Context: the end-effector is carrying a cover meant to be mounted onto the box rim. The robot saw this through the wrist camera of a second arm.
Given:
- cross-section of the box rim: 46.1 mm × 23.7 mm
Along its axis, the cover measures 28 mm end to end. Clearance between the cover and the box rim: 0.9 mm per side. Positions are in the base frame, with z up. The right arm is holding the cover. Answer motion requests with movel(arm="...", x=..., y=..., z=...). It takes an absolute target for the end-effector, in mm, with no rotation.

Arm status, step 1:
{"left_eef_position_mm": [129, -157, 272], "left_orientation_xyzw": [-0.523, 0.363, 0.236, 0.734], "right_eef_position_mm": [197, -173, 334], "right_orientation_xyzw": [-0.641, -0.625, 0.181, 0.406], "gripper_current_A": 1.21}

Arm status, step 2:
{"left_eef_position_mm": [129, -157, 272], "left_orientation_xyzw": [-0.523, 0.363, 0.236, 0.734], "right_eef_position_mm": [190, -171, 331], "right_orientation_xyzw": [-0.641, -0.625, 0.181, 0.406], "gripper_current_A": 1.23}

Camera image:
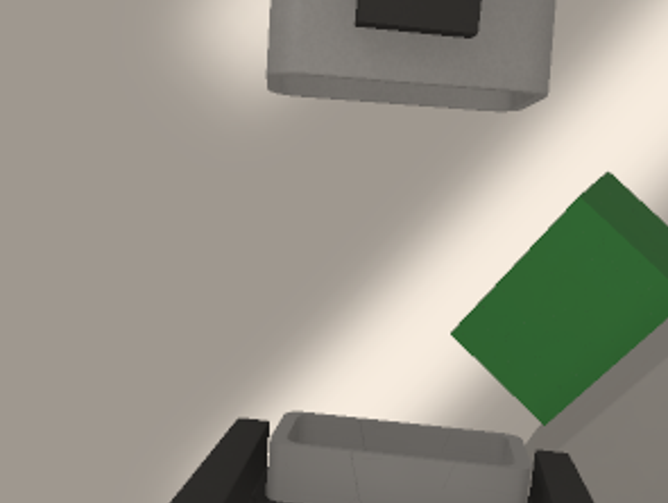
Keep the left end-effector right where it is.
movel(arm="left", x=129, y=-157, z=272)

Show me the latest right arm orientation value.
[-0.641, -0.625, 0.181, 0.406]
